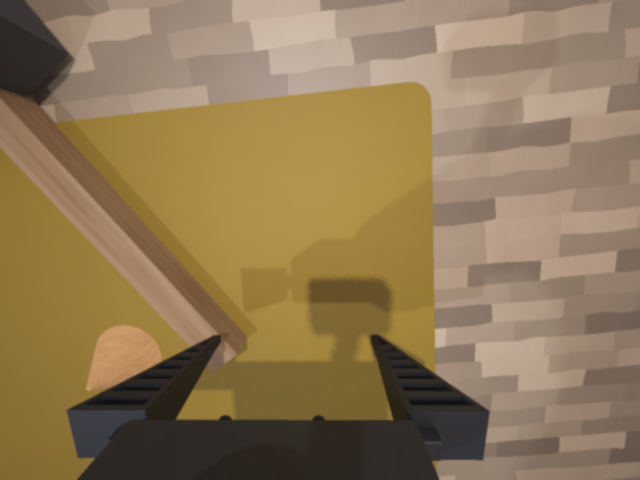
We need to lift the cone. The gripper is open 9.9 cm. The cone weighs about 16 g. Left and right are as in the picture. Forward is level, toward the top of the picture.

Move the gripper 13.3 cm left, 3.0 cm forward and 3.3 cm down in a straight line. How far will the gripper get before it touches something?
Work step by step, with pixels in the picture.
Path of the gripper's tip: (295, 338) to (130, 277)
Height above the table: 2.7 cm to -0.6 cm
After 2.2 cm, a finger hits the mallet at (192, 330).
Answer: About 2.2 cm
